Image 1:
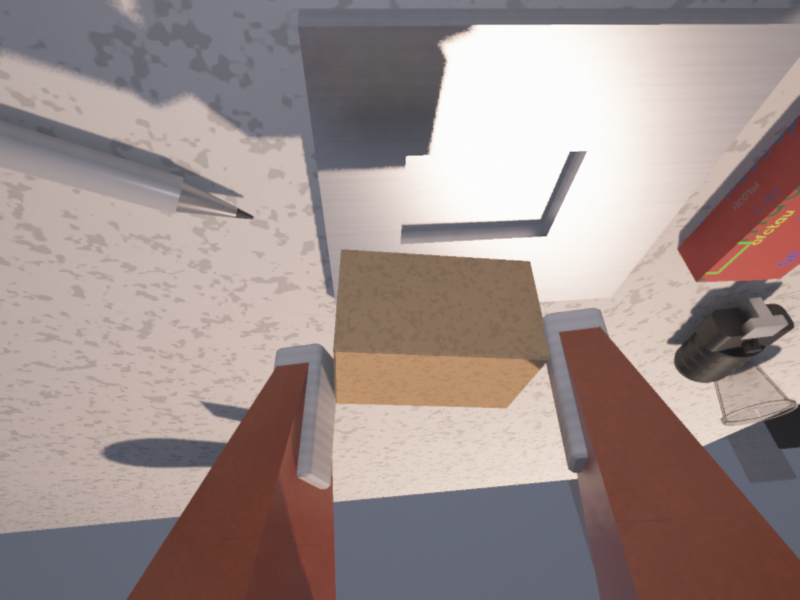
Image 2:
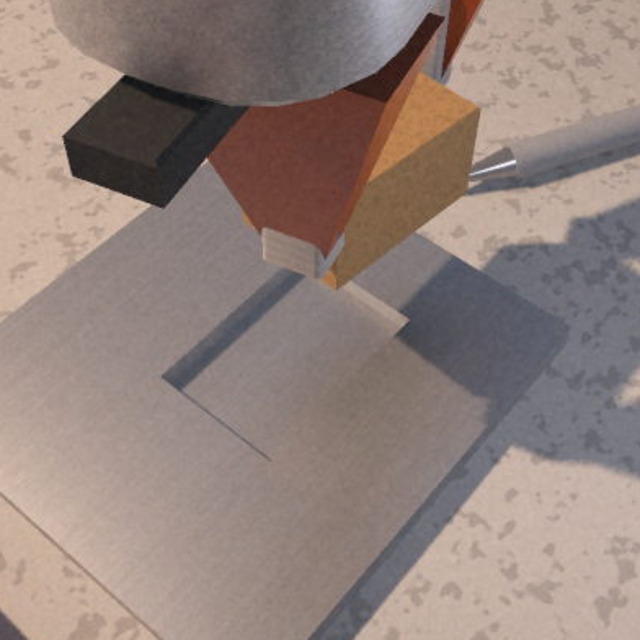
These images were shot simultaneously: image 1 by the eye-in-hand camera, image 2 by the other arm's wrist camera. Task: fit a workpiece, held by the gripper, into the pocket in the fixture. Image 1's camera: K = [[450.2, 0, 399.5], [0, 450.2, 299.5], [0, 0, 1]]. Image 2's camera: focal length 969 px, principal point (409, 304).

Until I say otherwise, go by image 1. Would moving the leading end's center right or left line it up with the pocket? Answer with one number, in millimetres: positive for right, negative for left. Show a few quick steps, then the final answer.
Leading end at (427, 289), pocket at (485, 201)
Gap along the axis ≈ 27.6 mm
Pushed straight in, it lands at (411, 195)
Its miss has a component of 70.4 px left
Scale that way ≈ 4.14 px/mm
Offset = 70.4 / 4.14 = 17.0 mm
Answer: 17.0

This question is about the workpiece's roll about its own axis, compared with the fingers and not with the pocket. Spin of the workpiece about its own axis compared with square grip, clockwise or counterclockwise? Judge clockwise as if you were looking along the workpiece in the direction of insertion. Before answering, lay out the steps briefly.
Across its leading end, its midline runs from (343, 285) to (508, 293)
Square in the fingers, that would run from (347, 301) to (513, 277)
So it's rolled about 20° clockwise
Answer: clockwise

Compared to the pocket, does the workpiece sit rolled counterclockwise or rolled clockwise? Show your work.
Across its leading end, its midline runs from (343, 285) to (508, 293)
Matched to the pocket, that would run from (343, 288) to (510, 290)
So it's rolled about 4° clockwise
Answer: clockwise

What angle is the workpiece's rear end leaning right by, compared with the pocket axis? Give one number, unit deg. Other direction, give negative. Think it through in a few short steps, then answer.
Leading end at (427, 289)
20 mm back along its center line: (432, 379)
If it were straight, that would be at (442, 379)
The difference has a component of 9.6 px left
At about 5.47 px/mm, that's 9.6 / 5.47 = 1.8 mm
Its rear end leans asin(1.8 / 20) = 5° that way, so its leading end points right
Answer: -5

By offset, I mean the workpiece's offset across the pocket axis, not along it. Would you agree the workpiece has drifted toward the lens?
Yes

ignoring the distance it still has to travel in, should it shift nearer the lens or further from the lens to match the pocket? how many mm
further from the lens, 8.7 mm
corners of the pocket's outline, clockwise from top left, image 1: (406, 156), (588, 150), (547, 237), (400, 244)
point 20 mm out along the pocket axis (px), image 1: (503, 265)
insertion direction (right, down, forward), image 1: [-0.10, -0.83, 0.54]
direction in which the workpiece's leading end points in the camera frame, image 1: [-0.01, -0.83, 0.55]
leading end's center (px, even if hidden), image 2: (358, 208)
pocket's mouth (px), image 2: (287, 347)
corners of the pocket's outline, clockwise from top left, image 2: (160, 376), (302, 249), (409, 319), (270, 462)
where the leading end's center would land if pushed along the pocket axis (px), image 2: (360, 297)

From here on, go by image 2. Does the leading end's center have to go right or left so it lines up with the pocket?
left
